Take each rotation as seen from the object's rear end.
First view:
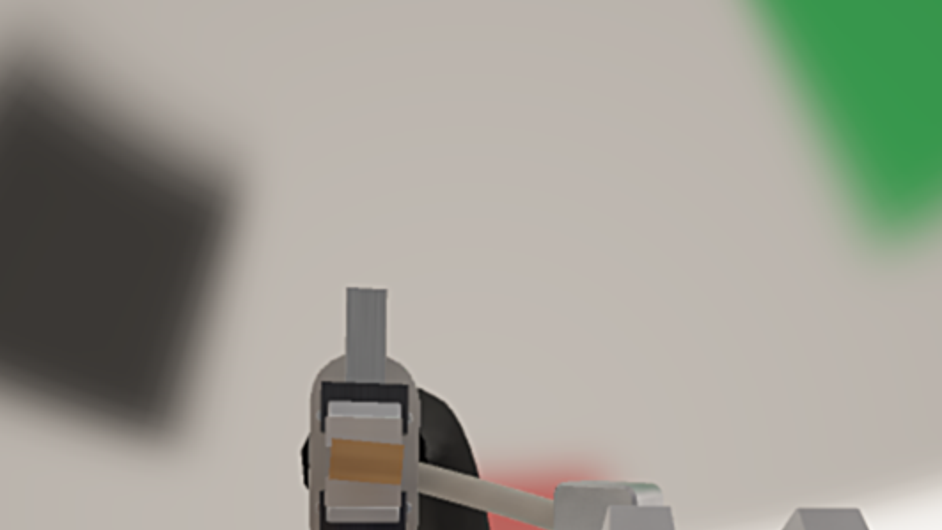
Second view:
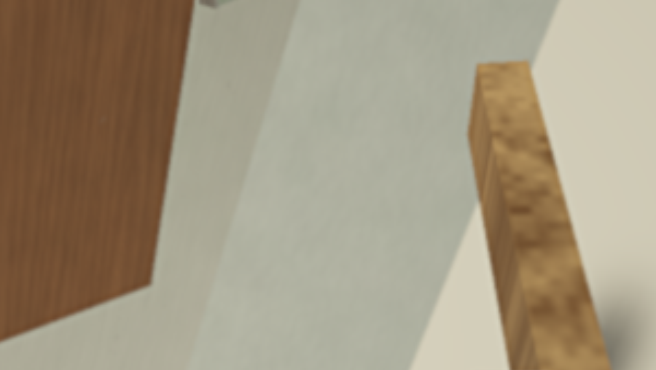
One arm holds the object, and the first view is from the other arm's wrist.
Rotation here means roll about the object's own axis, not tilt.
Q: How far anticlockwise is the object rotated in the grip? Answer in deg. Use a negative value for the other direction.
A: 4
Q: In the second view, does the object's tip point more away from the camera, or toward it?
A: Away
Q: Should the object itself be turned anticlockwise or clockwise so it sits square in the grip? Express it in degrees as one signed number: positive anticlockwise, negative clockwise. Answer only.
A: -4
